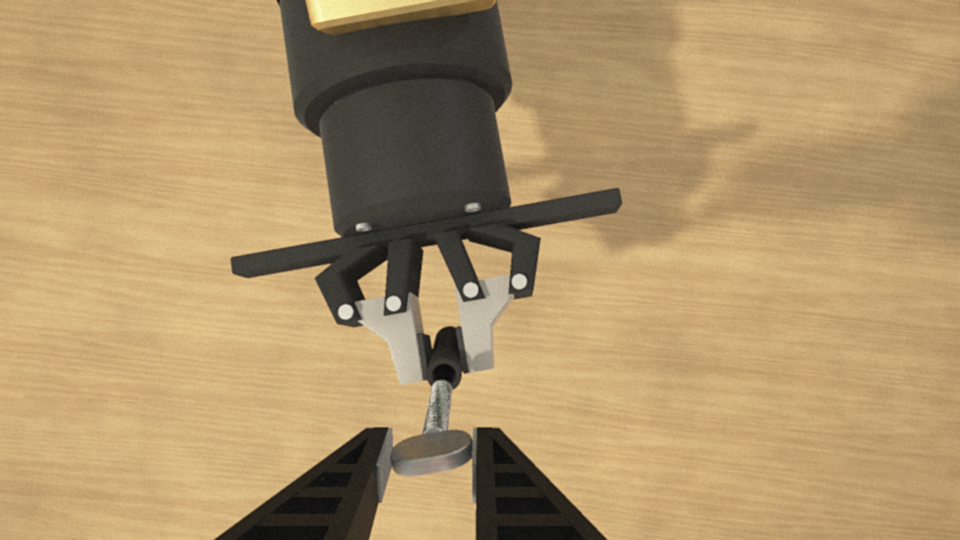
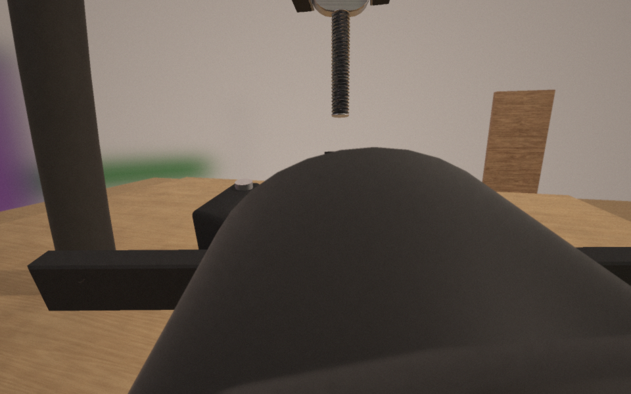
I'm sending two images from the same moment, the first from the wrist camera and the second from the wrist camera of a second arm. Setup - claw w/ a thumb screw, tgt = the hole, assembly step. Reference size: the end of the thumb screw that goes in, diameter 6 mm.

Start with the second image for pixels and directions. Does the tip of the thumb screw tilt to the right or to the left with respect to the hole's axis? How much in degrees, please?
0°
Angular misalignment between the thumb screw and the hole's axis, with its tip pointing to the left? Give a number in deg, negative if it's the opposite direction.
0
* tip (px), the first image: (442, 389)
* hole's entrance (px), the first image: (444, 375)
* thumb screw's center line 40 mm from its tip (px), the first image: (431, 455)
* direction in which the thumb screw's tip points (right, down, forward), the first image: [0.00, -0.18, 0.98]
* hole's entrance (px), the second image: (340, 151)
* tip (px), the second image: (340, 116)
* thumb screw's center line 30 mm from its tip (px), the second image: (340, 19)
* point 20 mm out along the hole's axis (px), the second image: (340, 89)
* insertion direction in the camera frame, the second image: [0.00, 0.99, 0.10]
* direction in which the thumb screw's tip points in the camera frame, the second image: [0.00, 0.99, 0.10]
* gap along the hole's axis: 11.5 mm
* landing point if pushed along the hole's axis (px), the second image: (340, 151)
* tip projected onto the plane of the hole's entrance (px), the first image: (444, 375)
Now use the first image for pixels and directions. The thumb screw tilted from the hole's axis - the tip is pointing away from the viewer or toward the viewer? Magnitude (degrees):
0°
